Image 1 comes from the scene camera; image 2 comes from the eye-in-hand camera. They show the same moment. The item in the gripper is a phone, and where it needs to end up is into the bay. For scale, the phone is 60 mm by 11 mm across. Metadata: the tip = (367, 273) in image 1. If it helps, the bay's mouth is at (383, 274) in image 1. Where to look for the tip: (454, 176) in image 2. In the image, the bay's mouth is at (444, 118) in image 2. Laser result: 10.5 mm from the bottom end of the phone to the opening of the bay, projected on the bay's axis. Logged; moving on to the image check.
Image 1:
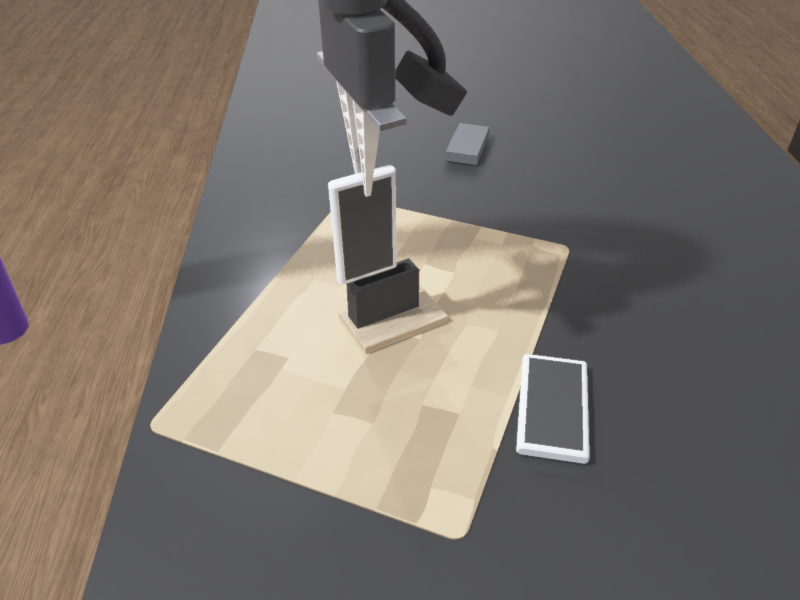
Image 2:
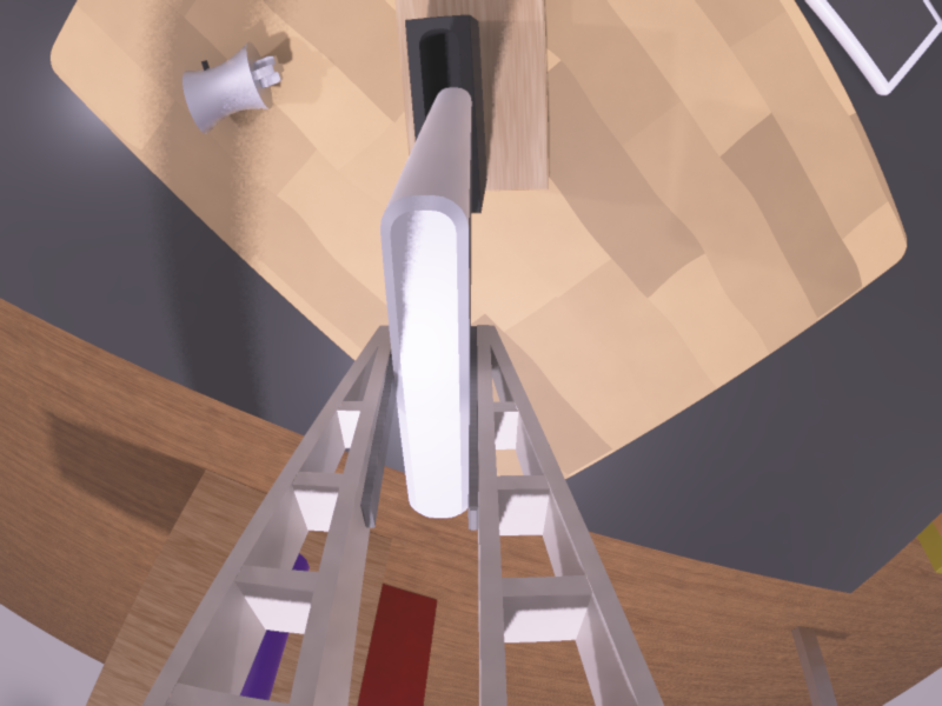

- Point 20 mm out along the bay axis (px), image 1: (382, 257)
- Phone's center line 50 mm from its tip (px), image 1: (365, 232)
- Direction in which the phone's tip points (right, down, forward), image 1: [0.01, 0.71, 0.71]
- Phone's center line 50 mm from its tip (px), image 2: (448, 233)
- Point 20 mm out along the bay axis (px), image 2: (436, 126)
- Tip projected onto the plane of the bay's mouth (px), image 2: (457, 169)
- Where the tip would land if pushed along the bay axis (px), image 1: (367, 281)

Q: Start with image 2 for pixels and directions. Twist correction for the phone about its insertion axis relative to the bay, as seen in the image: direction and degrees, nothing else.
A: counterclockwise 3.3°

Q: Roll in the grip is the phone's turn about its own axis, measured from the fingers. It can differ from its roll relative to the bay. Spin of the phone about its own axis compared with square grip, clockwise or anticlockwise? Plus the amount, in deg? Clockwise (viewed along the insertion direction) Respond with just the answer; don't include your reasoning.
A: 0.0°

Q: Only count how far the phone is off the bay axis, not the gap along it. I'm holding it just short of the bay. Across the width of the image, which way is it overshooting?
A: To the right.

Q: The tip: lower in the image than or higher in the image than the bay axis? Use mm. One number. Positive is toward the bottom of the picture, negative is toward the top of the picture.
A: 18.4

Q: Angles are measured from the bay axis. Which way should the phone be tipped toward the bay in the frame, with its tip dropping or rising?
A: dropping

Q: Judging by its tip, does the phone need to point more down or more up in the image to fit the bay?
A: down

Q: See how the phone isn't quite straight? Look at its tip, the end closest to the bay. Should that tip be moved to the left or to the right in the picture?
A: Right

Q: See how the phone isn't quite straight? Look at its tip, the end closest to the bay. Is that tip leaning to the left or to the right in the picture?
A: Left

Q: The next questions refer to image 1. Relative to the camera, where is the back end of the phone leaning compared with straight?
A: Toward the camera

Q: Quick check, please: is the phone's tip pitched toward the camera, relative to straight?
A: No
